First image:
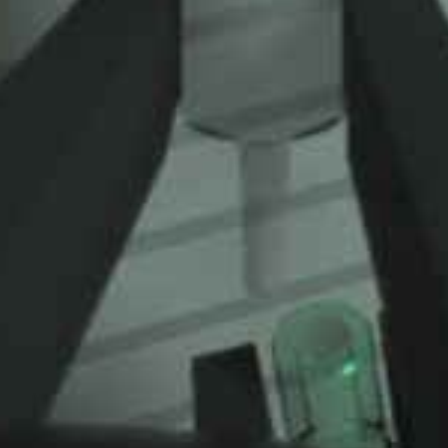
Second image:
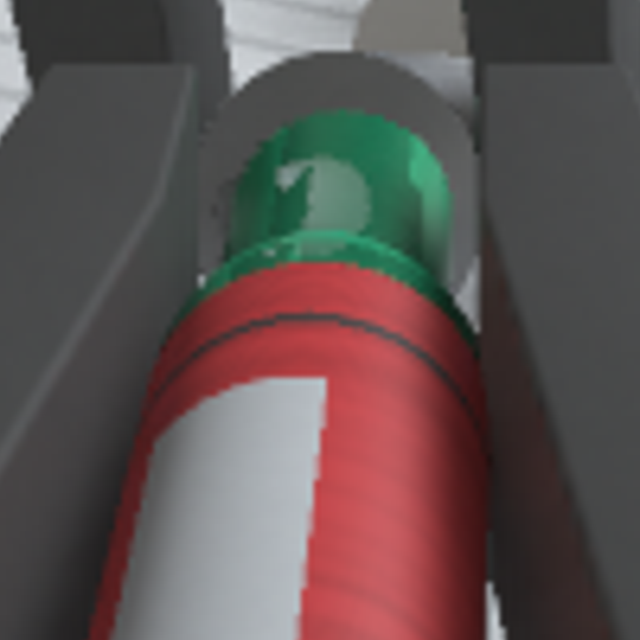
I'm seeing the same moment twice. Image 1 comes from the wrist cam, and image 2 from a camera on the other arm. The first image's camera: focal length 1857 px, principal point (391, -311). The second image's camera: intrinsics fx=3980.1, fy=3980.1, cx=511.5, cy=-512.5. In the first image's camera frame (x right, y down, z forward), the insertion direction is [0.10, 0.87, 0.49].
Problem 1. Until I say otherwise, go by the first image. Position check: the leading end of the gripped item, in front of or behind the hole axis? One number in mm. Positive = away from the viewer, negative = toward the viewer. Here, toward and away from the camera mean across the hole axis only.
2.2

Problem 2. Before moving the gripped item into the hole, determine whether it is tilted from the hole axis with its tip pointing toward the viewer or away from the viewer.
toward

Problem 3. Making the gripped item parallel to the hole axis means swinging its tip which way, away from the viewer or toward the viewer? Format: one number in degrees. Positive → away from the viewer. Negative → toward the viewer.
18

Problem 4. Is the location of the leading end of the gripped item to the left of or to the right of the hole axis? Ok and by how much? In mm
left, 5.0 mm

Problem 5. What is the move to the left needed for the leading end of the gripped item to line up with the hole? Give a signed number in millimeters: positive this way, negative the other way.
-5.0

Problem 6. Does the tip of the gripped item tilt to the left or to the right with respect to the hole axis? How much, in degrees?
left, 9°

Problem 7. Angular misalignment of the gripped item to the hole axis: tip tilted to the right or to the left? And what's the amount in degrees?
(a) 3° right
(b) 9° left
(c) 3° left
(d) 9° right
b
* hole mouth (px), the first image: (321, 337)
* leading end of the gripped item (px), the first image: (264, 286)
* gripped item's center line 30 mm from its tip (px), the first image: (263, 14)
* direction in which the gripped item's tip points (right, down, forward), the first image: [-0.01, 0.99, 0.17]
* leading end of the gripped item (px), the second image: (254, 213)
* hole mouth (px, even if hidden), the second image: (343, 212)
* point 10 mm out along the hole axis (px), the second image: (351, 147)
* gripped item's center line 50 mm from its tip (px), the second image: (435, 191)
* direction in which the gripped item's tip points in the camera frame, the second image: [-0.17, -0.15, -0.97]
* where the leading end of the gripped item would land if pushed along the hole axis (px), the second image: (245, 259)
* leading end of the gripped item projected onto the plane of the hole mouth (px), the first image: (272, 330)

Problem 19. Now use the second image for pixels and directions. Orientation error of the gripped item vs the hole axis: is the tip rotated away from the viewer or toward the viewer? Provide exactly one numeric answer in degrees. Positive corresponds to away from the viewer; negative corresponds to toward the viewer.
-16

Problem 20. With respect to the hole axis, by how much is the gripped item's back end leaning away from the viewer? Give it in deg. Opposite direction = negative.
16
